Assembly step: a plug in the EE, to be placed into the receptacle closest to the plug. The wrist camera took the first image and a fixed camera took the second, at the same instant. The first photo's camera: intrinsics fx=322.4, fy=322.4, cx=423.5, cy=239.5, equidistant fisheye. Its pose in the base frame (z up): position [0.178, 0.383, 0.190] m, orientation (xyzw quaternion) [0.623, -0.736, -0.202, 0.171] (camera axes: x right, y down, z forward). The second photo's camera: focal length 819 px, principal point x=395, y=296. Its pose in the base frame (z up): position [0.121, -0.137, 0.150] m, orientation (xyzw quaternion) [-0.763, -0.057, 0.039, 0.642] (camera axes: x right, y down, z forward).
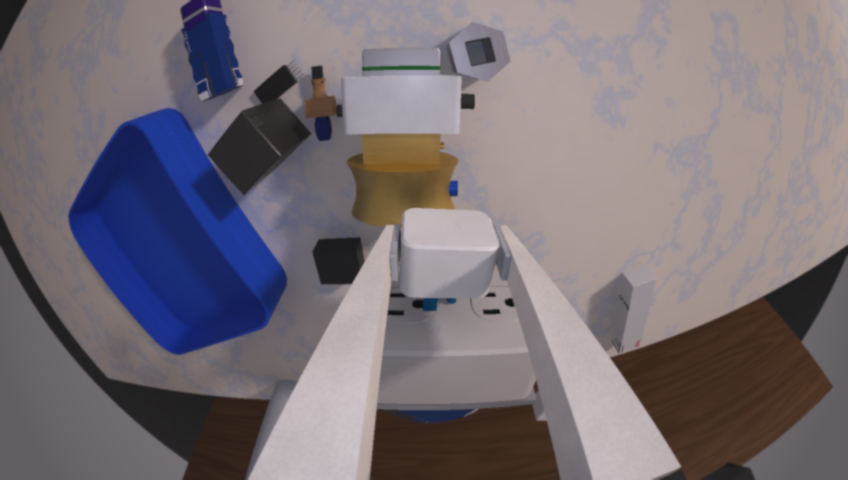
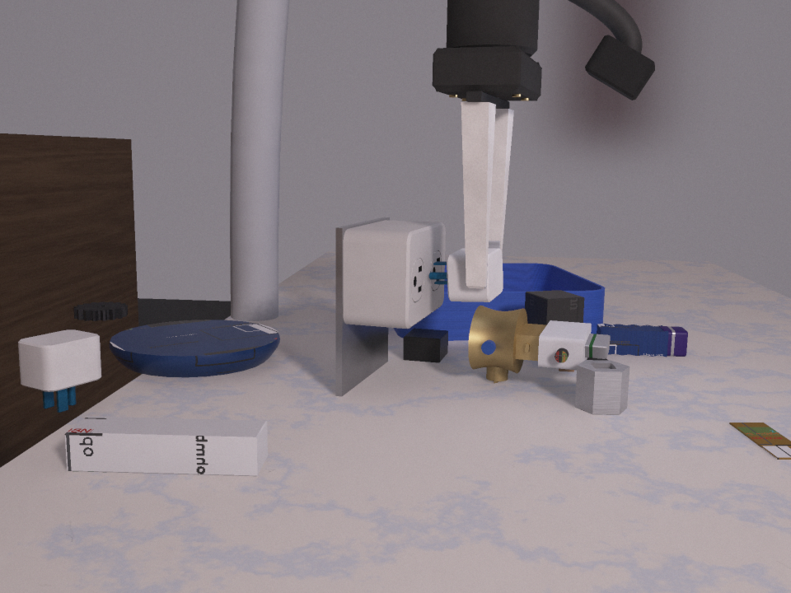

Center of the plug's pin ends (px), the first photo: x=439, y=300
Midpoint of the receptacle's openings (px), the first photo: x=406, y=303
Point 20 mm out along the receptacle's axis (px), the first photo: x=405, y=270
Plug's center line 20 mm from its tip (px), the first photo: x=443, y=269
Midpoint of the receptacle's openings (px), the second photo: x=436, y=270
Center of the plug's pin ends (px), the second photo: x=432, y=274
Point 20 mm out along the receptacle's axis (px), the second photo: x=465, y=272
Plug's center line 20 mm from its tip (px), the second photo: x=462, y=274
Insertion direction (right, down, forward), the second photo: [-0.95, -0.06, 0.29]
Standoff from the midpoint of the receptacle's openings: 1.7 mm
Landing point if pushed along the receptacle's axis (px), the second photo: x=430, y=274
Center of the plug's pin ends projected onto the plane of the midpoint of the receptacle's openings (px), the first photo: x=439, y=303
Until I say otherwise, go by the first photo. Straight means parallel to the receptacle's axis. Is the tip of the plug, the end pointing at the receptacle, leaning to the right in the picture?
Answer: No
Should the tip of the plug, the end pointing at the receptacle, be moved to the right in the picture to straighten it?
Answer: Yes
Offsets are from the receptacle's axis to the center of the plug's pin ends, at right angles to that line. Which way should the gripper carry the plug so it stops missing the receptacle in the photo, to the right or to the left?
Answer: It should carry it to the left.
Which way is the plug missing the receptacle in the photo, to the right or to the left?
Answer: It's missing it to the right.
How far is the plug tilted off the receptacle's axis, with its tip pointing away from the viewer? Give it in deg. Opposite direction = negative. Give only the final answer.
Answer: +3
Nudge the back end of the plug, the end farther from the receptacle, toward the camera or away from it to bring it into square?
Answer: Away from it
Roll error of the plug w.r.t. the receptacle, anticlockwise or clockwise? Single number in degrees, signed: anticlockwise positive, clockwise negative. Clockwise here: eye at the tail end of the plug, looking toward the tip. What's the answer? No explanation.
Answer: +3
